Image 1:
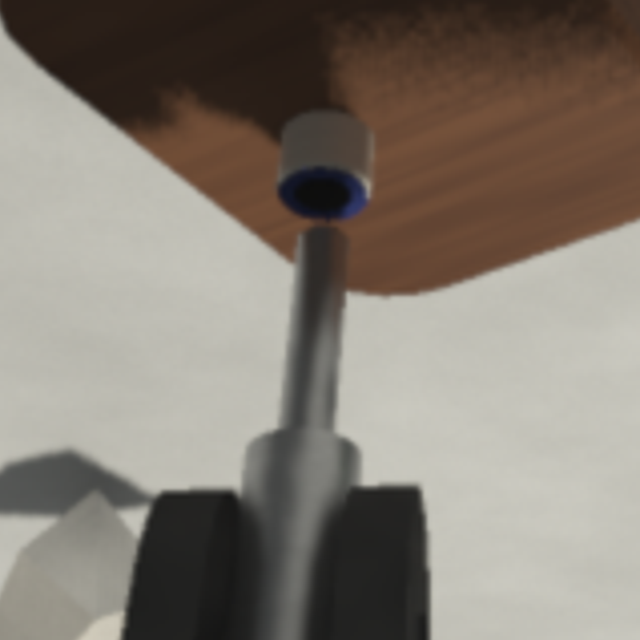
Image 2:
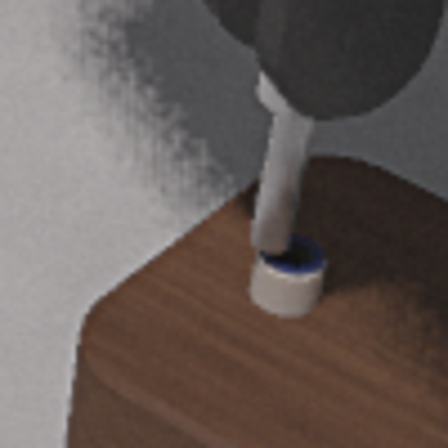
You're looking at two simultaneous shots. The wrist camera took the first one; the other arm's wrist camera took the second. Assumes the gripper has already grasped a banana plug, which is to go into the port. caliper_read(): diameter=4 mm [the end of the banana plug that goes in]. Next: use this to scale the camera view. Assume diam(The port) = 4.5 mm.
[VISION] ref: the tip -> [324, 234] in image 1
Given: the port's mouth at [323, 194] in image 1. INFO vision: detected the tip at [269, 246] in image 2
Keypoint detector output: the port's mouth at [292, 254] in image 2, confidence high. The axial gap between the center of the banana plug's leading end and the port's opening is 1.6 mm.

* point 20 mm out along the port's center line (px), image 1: [299, 440]
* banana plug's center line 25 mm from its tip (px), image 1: [294, 557]
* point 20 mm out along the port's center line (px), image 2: [327, 90]
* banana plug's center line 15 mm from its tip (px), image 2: [294, 123]
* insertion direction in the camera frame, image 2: [-0.12, 0.75, 0.65]
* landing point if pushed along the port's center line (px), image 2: [266, 258]
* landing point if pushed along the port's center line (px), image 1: [326, 217]
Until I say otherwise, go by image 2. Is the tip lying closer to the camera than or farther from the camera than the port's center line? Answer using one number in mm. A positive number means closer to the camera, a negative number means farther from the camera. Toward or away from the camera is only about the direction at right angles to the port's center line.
1.5
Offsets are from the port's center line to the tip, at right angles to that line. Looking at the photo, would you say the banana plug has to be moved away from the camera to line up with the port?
Yes
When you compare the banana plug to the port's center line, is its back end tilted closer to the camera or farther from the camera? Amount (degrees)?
0°
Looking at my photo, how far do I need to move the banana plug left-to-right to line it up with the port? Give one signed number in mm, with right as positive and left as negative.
+2.5 mm
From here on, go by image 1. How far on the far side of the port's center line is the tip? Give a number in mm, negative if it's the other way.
2.9
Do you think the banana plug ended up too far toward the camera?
No
